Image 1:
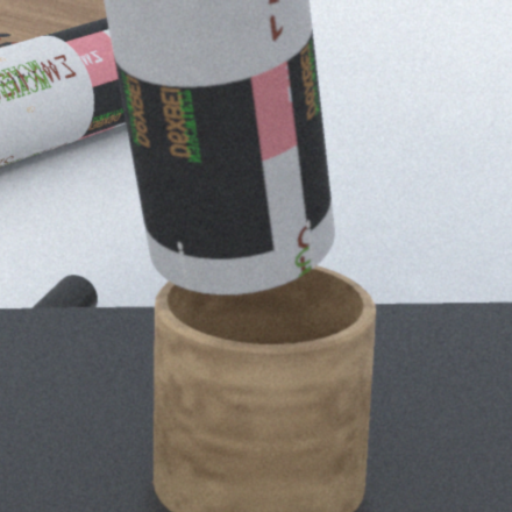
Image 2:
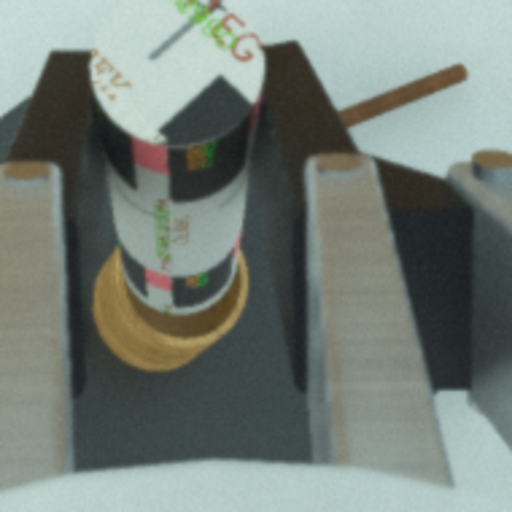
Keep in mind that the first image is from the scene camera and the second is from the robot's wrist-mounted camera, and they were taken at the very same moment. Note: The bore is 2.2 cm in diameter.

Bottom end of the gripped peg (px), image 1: (241, 239)
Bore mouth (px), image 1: (264, 301)
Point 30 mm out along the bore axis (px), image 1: (274, 42)
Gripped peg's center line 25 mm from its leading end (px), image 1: (212, 37)
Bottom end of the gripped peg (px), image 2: (178, 253)
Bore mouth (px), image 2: (182, 275)
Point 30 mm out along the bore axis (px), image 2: (226, 229)
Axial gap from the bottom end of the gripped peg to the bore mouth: 7.8 mm
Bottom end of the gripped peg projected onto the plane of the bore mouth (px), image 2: (168, 264)
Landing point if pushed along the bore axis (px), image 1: (239, 304)
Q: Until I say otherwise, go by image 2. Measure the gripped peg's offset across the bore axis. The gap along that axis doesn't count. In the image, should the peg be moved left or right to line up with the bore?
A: Right
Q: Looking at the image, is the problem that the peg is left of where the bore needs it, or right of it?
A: It's left of it.
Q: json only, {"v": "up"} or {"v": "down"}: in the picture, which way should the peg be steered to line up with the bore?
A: {"v": "down"}
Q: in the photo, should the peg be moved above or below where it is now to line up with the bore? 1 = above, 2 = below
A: 2
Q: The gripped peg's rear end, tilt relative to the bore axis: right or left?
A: Left
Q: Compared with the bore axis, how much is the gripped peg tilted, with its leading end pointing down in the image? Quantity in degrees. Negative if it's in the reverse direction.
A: 0.5
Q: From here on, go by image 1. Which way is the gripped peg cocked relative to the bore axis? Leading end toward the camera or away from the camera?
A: Away
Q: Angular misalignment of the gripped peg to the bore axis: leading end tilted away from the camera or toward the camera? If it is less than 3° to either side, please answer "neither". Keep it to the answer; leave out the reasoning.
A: Away
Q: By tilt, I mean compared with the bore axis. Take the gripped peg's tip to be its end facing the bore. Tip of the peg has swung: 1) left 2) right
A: 2
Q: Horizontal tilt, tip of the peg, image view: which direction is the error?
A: Right
